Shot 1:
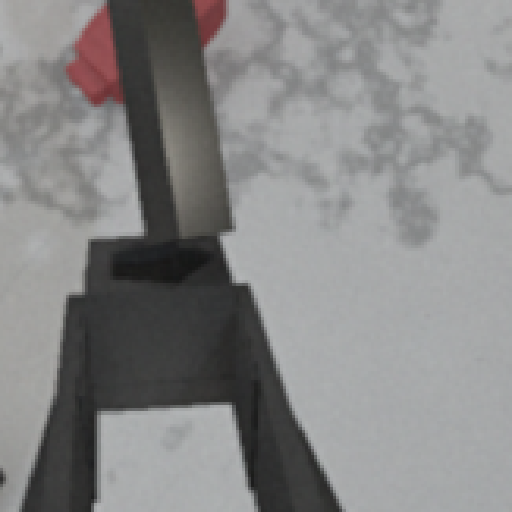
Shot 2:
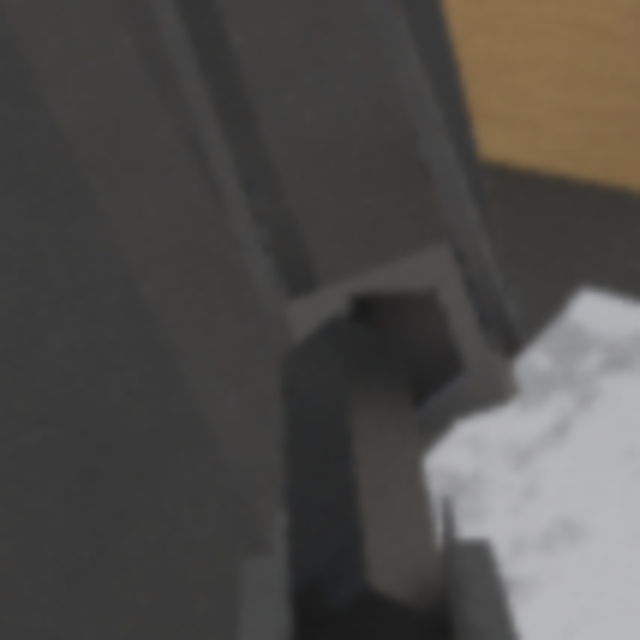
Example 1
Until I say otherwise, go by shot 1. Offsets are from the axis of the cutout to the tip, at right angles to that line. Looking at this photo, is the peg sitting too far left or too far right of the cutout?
It's sitting too far right.
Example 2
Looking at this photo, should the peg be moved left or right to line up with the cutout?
It should be moved left.
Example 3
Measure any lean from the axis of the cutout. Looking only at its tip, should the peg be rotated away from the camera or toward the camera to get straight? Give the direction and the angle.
Away from the camera, 25°
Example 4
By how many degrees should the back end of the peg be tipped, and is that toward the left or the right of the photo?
6°, toward the right.
